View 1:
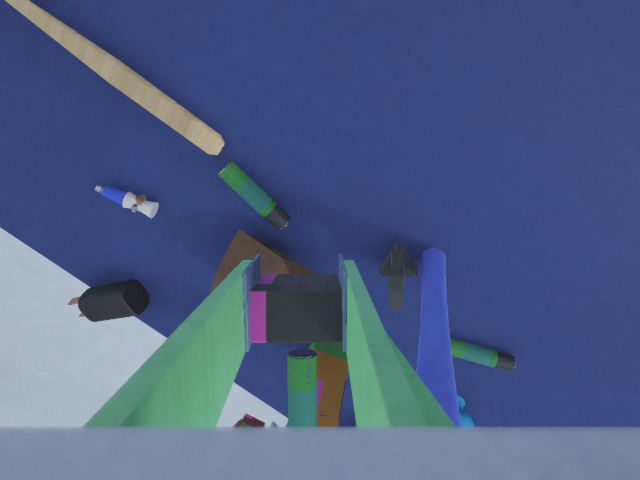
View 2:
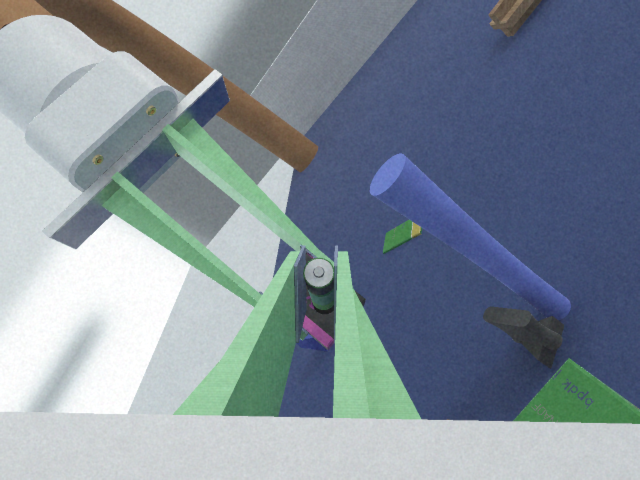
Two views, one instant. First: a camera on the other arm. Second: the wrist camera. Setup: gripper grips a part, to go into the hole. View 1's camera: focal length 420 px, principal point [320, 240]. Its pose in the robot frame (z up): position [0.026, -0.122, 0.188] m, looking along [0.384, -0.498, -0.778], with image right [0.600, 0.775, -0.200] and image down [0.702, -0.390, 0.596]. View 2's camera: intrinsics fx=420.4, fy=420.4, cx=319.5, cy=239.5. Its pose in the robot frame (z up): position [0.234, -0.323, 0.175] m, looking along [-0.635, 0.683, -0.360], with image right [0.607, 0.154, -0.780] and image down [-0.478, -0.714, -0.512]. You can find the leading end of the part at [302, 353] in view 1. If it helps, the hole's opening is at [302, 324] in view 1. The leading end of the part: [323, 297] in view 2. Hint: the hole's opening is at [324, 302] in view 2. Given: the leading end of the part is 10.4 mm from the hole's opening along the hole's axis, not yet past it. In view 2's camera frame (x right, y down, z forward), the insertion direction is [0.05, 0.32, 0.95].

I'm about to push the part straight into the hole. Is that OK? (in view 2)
Yes. It's lined up and straight, so slide it straight in.
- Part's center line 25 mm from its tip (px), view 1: [302, 420]
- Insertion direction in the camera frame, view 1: [0.00, -1.00, -0.07]
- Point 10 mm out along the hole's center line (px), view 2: [323, 298]
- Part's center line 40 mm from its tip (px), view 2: [319, 275]
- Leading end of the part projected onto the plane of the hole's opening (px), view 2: [324, 302]
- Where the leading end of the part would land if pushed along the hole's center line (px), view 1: [302, 324]
